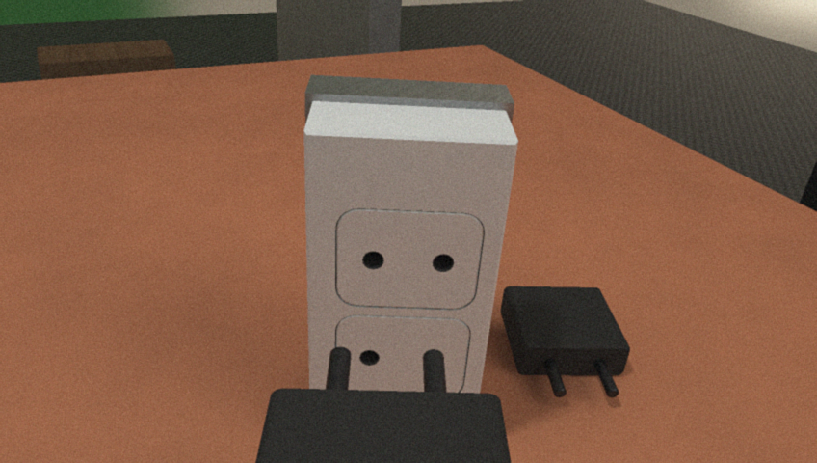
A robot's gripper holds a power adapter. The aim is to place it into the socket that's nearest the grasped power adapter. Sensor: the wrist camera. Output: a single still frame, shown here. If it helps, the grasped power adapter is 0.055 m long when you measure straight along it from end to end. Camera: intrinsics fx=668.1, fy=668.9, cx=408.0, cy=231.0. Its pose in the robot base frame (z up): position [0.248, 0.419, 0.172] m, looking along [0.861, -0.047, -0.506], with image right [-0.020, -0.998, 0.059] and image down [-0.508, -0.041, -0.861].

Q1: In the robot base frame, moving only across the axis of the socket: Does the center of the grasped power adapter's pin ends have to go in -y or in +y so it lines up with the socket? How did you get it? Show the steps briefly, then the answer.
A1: Move right ≈ 5.2 mm, along [0.00, -1.00, 0.06]
Move away from the camera ≈ 7.5 mm, along [0.00, -0.06, -1.00]
y: 5.2 × -1.0 + 7.5 × -0.06 = -5.6 mm
Answer: -y

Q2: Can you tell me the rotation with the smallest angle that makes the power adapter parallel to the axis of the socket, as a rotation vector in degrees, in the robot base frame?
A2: [0, 1, 1]

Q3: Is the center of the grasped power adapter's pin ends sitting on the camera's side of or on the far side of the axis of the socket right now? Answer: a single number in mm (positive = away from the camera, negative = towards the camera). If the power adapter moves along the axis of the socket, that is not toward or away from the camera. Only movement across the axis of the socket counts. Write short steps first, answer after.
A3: Tip at (387, 354), socket at (408, 261)
Gap along the axis ≈ 46.2 mm
Pushed straight in, it lands at (388, 238)
Its miss has a component of 23.8 px towards the camera
Scale that way ≈ 3.16 px/mm
Offset = 23.8 / 3.16 = 7.5 mm
Answer: -7.5

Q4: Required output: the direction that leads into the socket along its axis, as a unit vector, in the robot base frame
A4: [1.00, 0.00, 0.00]

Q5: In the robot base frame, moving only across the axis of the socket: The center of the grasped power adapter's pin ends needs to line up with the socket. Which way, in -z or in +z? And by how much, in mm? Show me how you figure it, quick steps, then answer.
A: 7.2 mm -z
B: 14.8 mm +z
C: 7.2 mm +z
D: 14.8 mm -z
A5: Move right ≈ 5.2 mm, along [0.00, -1.00, 0.06]
Move away from the camera ≈ 7.5 mm, along [0.00, -0.06, -1.00]
z: 5.2 × 0.06 + 7.5 × -1.0 = -7.2 mm
Answer: A

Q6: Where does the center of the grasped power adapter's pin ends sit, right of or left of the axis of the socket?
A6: Left

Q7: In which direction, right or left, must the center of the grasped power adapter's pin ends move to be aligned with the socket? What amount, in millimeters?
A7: Right, 5.2 mm

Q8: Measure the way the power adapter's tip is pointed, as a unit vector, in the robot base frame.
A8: [1.00, -0.01, 0.03]
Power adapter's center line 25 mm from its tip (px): (384, 452)
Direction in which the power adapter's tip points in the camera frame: [-0.01, -0.53, 0.85]
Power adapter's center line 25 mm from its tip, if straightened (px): (386, 450)
